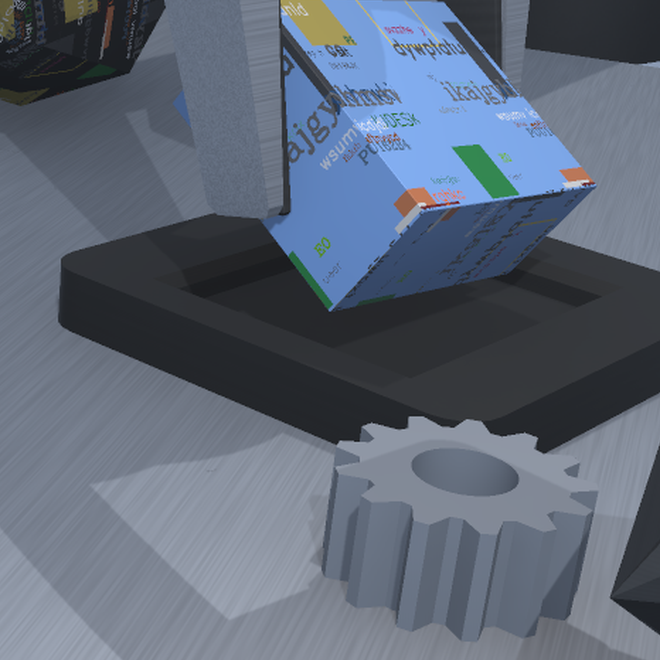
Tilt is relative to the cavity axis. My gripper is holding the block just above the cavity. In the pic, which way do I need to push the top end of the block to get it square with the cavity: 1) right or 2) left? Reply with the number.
2
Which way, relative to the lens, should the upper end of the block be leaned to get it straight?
Away from the lens
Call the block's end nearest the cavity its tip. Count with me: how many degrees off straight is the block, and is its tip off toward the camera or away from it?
14.2 degrees, away from the camera.
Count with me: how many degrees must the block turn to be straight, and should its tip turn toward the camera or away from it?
14.2 degrees, toward the camera.
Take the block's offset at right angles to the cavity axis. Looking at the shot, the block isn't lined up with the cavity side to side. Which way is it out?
Left
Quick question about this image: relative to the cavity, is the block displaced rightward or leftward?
It's displaced leftward.
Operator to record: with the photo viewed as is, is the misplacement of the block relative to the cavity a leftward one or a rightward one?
Leftward
